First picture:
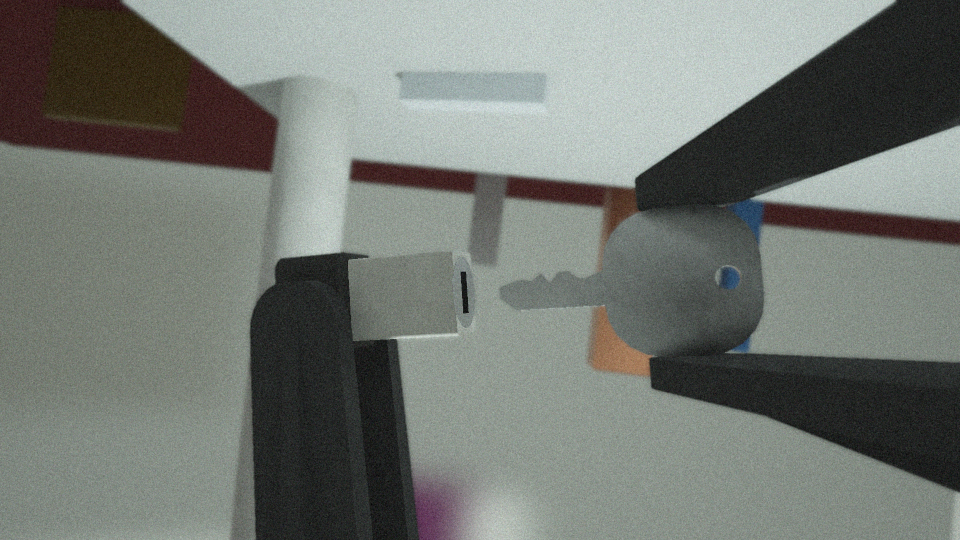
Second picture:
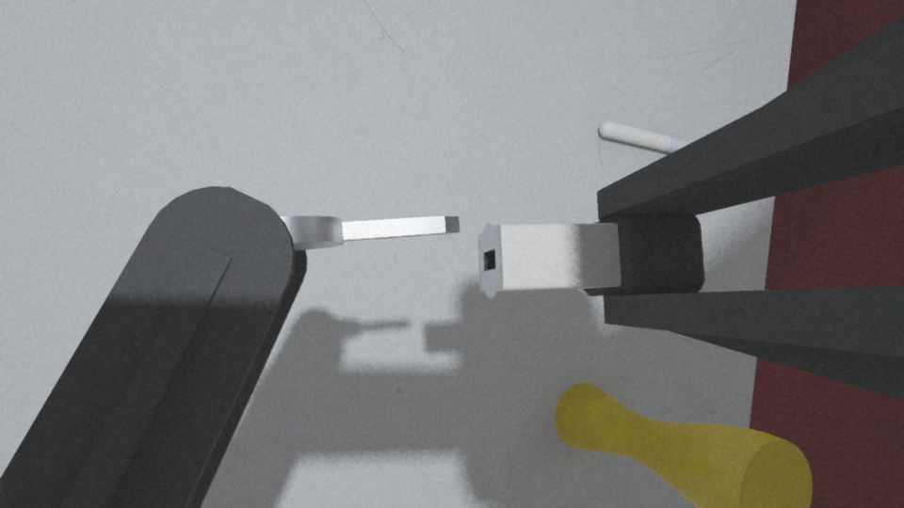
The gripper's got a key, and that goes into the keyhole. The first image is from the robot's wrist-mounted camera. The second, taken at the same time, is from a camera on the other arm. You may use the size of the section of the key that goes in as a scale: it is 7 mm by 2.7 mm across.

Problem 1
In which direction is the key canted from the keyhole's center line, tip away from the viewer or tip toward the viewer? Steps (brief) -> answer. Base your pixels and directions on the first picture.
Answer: If it were straight, the key would be seen about 76° from end-on
It's seen about 73° from end-on
Its back end leans 76 - 73 = 3° toward the viewer, so its tip points away from the viewer
Final answer: Away

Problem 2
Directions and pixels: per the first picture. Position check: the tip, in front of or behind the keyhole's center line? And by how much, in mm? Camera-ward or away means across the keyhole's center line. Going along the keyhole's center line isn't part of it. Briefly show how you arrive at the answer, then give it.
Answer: The first picture: tip at (501, 293), keyhole at (464, 292)
The second picture: tip at (458, 224), keyhole at (489, 260)
Let g be the gap along the axis, d the offset away from the first picture's camera, and s the offset downward in the first picture
s ≈ 0.6 mm
In the first picture it looks 7.1 mm out along the axis: 0.95 g + 0.31 d = 7.1
In the second picture it looks -6.2 mm across the axis (down is positive): -1.0 d - 0.08 s = -6.2
Solving: g = 5.5 mm, d = 6.2 mm
Final answer: Behind, 6.2 mm

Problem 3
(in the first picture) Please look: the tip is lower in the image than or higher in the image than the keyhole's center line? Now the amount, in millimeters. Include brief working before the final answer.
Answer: Tip at (501, 293), keyhole at (464, 292)
Gap along the axis ≈ 5.4 mm
Pushed straight in, it lands at (474, 295)
Its miss has a component of 3.4 px toward the bottom of the picture
Scale that way ≈ 5.35 px/mm
Offset = 3.4 / 5.35 = 0.6 mm
Final answer: Lower, 0.6 mm

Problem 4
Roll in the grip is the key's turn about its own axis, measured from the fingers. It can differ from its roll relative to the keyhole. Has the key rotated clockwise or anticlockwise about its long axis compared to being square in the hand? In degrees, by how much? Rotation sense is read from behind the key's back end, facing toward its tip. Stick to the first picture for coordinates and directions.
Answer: 0°

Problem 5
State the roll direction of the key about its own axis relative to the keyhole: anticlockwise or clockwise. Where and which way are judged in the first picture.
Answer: Clockwise
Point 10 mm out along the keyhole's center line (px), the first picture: (517, 288)
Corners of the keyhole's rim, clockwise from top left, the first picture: (460, 271), (465, 271), (468, 312), (462, 313)
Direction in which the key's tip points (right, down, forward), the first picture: [-0.94, 0.08, 0.33]
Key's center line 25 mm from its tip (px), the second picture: (307, 234)
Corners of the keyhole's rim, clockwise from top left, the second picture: (483, 252), (495, 248), (496, 268), (484, 271)
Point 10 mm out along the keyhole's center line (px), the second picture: (432, 261)
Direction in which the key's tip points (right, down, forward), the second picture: [0.97, -0.08, 0.21]
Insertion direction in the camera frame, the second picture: [0.98, -0.02, 0.20]
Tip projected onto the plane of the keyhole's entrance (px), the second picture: (488, 224)
